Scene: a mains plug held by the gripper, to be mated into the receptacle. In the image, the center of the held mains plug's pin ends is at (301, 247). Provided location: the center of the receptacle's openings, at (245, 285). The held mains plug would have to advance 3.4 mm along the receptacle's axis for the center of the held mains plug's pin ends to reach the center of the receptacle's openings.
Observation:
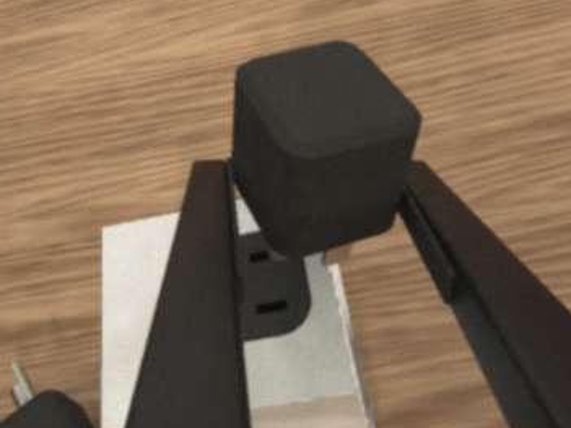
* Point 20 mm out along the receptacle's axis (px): (226, 247)
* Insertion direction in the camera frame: [0.26, 0.58, 0.77]
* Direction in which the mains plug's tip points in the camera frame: [0.00, 0.76, 0.64]
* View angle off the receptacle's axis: 25 degrees
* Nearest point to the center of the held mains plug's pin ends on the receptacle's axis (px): (242, 279)
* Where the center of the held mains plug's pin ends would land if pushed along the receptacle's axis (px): (303, 253)
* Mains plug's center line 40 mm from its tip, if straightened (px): (271, 153)

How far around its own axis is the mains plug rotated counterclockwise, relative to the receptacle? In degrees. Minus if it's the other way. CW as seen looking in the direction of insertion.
17

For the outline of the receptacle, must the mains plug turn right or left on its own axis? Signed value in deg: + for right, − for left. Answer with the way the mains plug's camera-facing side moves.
-17

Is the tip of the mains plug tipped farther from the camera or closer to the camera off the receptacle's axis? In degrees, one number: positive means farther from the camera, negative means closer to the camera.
-8

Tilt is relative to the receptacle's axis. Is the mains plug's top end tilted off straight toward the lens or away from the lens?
Away from the lens, 8 degrees.

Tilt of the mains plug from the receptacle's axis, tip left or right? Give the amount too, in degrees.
Left, 18 degrees

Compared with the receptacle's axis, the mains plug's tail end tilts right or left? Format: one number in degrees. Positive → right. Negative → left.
18

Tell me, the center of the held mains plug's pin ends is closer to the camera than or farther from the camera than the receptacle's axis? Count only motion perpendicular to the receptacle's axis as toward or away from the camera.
Farther
